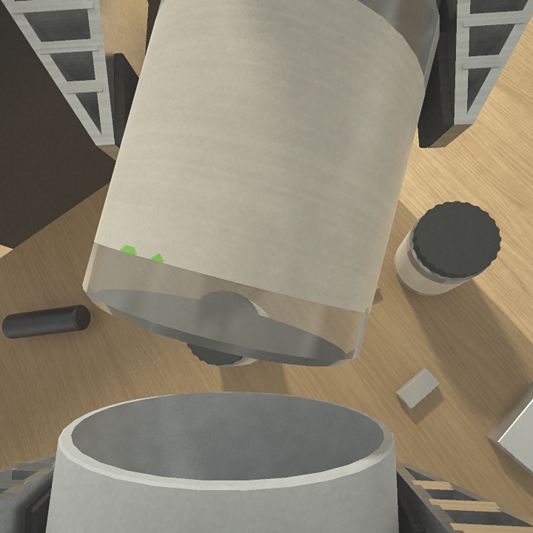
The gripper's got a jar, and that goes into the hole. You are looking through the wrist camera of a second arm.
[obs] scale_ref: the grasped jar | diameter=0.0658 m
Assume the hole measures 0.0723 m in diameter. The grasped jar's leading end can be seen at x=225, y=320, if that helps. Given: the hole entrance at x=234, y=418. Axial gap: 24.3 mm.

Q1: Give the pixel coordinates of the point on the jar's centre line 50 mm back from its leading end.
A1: x=275, y=130
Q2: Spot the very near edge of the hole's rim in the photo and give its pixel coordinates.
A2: x=235, y=480
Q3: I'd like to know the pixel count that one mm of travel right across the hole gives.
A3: 3.9
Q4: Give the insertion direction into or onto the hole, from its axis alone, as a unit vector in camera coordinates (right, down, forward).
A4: [-0.03, 0.98, -0.19]
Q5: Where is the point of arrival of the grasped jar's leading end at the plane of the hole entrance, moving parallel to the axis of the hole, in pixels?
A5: x=220, y=424
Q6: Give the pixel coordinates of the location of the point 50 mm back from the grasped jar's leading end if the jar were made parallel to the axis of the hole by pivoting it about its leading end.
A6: x=234, y=139
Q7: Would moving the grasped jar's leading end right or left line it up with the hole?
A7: right
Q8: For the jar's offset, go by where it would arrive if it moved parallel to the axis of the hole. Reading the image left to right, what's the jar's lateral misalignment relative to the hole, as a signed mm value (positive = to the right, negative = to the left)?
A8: -3.3 mm
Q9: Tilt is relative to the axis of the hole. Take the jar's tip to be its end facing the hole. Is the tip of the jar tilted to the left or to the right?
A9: The tip is tilted to the left.
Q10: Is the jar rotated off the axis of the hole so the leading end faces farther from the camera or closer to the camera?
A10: farther
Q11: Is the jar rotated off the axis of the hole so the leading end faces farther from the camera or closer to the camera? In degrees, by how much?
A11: farther, 10.6°
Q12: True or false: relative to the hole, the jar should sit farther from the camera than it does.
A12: True
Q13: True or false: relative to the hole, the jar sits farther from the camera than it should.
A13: False
